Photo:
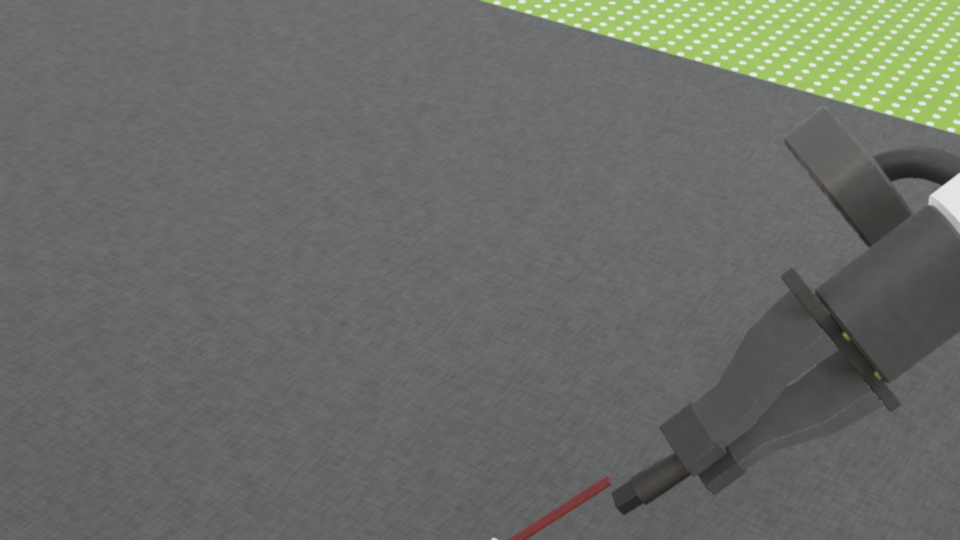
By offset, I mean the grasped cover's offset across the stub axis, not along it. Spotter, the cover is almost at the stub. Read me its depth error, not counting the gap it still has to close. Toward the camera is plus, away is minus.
+11.7 mm

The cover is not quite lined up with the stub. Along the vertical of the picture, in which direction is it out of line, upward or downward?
Downward

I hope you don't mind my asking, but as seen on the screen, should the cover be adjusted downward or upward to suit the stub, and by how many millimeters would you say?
Upward, 10.1 mm

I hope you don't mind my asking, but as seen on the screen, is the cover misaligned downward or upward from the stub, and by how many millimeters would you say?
Downward, 10.1 mm
